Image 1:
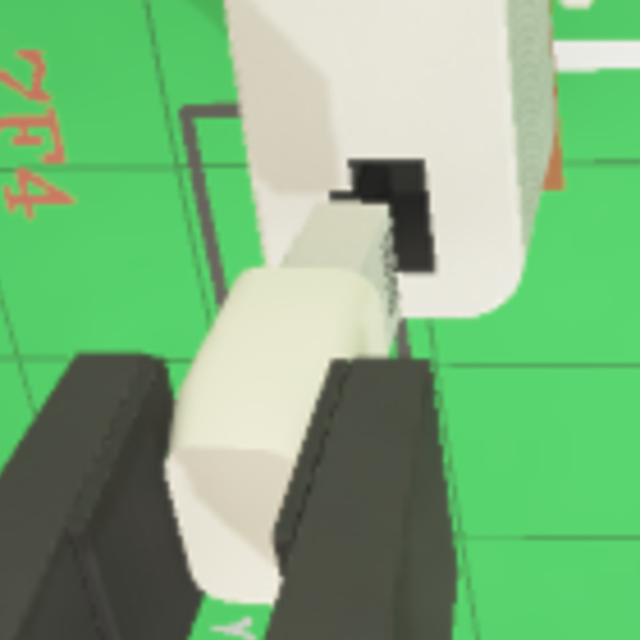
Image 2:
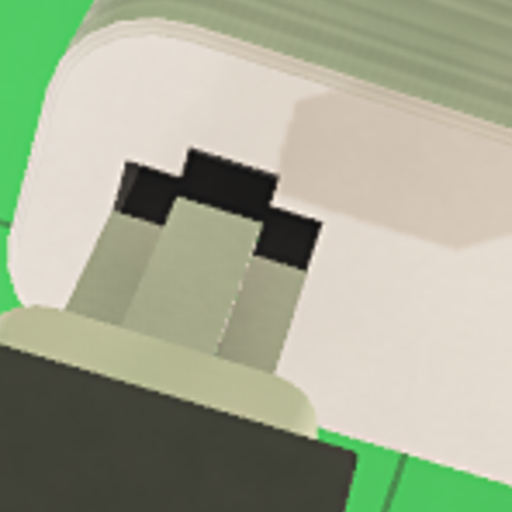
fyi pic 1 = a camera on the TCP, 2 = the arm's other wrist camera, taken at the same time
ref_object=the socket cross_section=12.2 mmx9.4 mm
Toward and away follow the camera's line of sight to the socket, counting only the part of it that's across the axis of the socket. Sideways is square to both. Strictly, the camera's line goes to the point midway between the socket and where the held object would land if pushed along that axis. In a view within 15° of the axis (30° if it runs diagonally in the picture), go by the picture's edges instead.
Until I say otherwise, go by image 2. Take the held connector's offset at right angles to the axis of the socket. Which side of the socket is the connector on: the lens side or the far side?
the lens side

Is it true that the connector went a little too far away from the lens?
No

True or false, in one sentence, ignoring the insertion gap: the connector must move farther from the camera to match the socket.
True, it must move farther from the camera.
